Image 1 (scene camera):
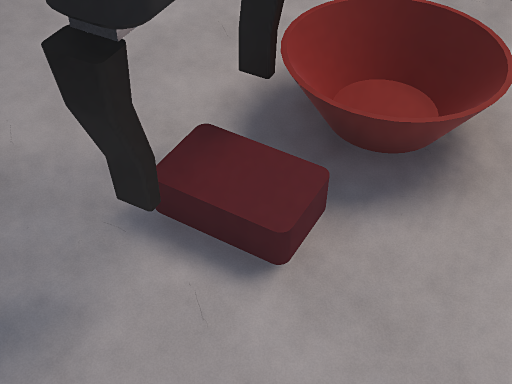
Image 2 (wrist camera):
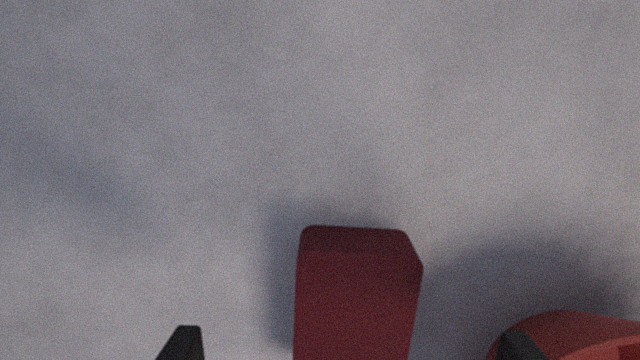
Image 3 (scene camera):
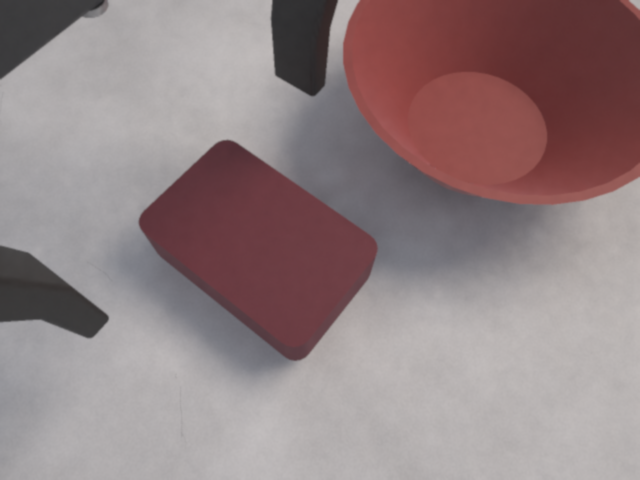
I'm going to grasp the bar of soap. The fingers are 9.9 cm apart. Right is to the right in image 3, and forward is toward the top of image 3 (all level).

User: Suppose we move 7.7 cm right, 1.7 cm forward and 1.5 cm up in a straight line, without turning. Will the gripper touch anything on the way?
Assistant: No.
